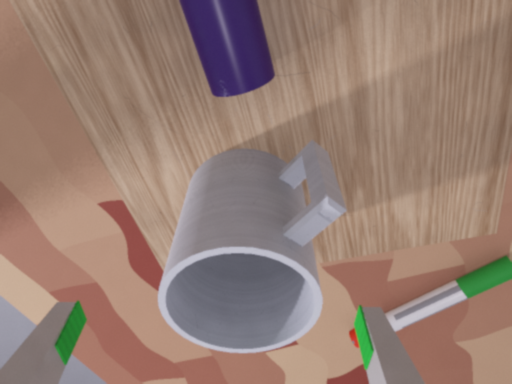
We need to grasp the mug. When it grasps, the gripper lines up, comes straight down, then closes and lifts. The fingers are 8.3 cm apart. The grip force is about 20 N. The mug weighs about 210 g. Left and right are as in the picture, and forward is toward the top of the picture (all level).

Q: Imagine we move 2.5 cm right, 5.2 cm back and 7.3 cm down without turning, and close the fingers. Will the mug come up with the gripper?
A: Yes.

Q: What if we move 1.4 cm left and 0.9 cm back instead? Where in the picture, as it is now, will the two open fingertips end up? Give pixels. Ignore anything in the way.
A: (47, 328) and (307, 332)

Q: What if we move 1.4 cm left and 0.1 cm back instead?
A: (37, 312) and (308, 316)

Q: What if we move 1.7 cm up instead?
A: (58, 362) and (369, 367)

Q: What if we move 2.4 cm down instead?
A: (110, 253) and (341, 257)

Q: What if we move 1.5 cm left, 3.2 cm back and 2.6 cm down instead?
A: (93, 306) and (292, 309)
